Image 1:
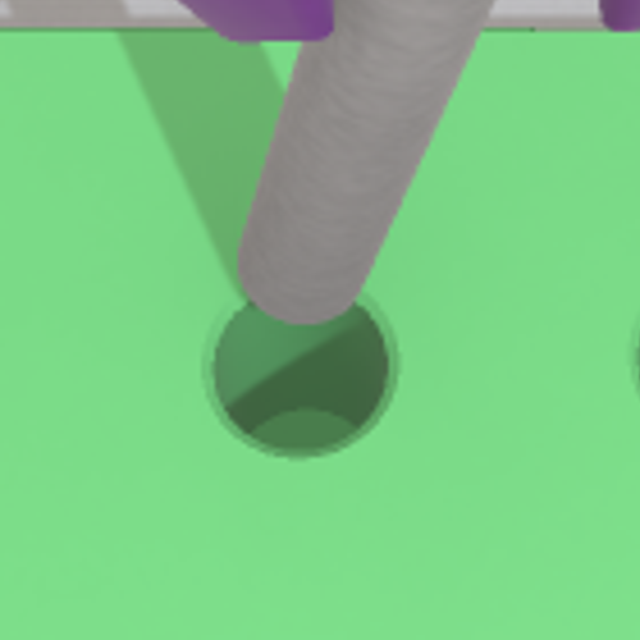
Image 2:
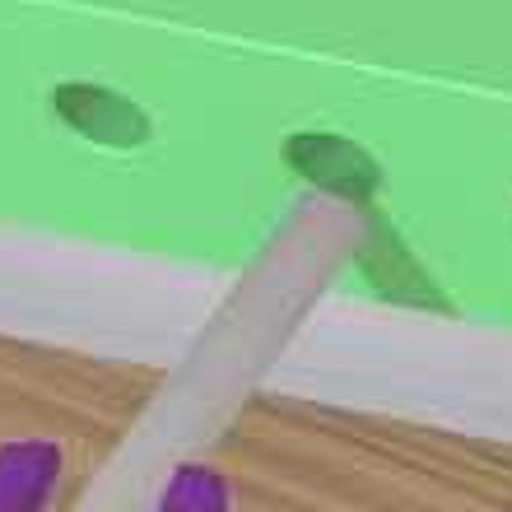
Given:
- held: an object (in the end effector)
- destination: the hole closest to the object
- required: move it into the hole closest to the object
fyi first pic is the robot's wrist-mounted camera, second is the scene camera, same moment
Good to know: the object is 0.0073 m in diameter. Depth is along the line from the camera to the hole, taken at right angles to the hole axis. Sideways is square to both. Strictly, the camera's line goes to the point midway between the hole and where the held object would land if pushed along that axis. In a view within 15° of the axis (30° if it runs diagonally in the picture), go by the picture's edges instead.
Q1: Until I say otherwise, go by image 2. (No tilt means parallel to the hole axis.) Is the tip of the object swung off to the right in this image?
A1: Yes.
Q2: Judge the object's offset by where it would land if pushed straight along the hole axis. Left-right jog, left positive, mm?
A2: 1.9 mm
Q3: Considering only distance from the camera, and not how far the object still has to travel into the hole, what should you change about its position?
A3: Move it closer to the camera
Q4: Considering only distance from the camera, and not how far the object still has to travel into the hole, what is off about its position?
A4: It is too far from the camera
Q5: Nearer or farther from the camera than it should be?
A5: farther
